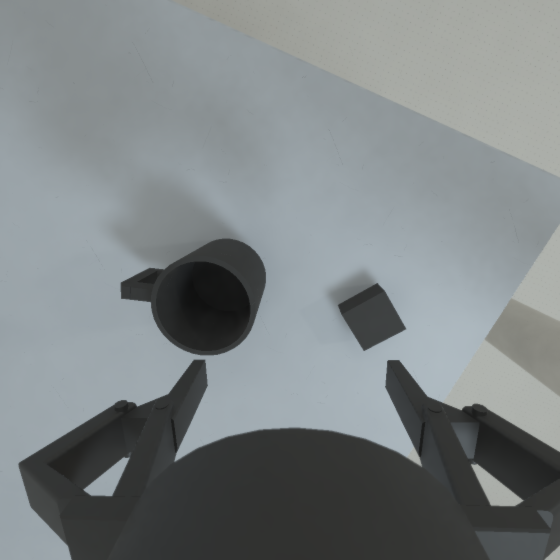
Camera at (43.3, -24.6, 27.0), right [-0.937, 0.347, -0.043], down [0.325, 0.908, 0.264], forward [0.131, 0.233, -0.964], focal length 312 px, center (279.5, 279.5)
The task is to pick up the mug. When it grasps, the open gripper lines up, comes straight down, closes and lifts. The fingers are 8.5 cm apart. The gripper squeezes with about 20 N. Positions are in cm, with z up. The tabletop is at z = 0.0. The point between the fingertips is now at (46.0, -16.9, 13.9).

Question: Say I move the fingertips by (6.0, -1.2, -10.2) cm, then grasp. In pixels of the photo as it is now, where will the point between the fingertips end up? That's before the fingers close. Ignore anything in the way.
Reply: (218, 312)

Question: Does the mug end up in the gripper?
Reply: Yes
